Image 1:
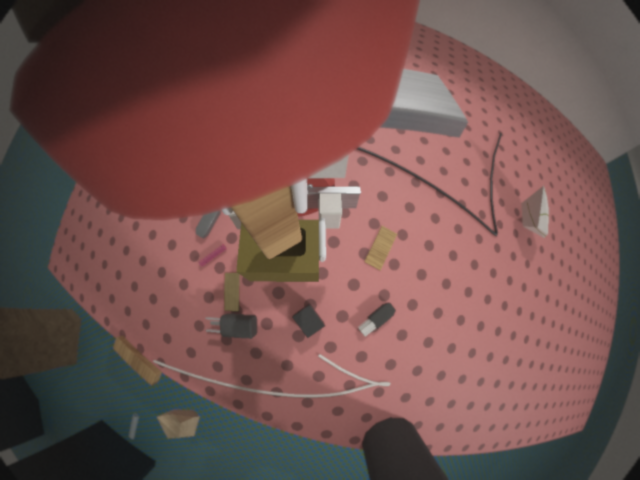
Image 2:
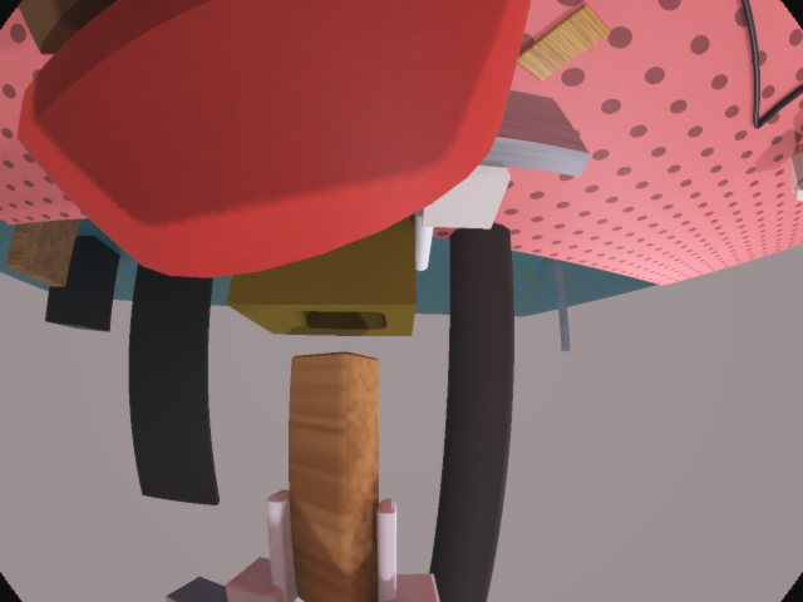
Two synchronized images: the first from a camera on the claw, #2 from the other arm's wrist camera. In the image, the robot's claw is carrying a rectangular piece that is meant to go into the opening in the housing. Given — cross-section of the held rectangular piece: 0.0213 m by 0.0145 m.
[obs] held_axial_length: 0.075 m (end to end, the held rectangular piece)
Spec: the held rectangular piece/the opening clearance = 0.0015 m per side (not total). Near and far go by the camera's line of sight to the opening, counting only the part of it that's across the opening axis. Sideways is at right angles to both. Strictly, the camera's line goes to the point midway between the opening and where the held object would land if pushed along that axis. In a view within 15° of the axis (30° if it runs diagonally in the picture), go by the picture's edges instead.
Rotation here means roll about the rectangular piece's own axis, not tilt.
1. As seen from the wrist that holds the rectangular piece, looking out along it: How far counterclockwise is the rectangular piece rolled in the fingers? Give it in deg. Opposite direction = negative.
31.5
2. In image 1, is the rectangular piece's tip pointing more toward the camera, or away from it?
away
